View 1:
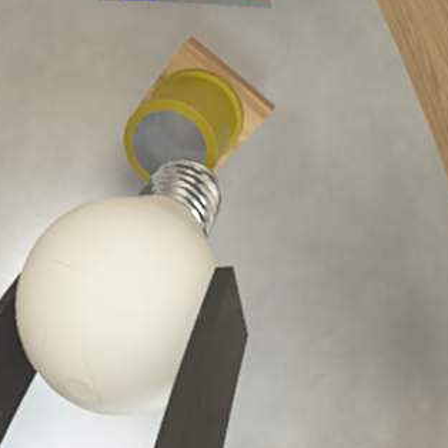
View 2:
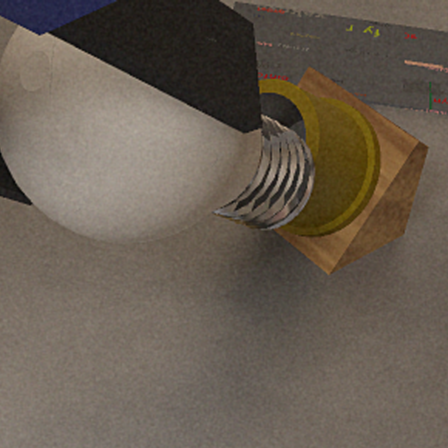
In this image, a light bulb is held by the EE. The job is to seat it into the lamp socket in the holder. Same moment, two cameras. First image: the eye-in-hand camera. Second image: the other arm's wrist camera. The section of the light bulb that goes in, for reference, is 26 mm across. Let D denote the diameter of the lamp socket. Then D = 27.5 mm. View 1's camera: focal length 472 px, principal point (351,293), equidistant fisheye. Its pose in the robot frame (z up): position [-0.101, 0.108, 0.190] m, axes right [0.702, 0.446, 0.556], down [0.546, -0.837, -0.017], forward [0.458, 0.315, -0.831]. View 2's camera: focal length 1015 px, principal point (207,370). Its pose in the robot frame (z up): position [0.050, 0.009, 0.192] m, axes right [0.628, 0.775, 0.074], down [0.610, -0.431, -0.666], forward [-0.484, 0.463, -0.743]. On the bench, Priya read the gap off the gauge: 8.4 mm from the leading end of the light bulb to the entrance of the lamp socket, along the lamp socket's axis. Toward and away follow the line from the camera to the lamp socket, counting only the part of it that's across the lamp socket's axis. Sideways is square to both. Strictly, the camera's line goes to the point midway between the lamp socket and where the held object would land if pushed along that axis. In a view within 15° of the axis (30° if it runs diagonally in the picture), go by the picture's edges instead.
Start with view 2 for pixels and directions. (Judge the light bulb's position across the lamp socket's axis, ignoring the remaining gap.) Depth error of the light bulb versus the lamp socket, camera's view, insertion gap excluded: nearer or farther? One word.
nearer

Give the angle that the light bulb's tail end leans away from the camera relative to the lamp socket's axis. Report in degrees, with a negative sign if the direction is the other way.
0
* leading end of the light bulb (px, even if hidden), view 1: (187,192)
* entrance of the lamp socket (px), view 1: (168,147)
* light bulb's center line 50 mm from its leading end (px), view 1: (131,286)
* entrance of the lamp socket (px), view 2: (260,145)
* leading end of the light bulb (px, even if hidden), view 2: (271,180)
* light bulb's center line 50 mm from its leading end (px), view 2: (148,123)
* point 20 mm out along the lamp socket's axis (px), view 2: (215,127)
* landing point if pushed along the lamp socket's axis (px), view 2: (289,186)
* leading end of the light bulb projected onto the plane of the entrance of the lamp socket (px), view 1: (195,180)
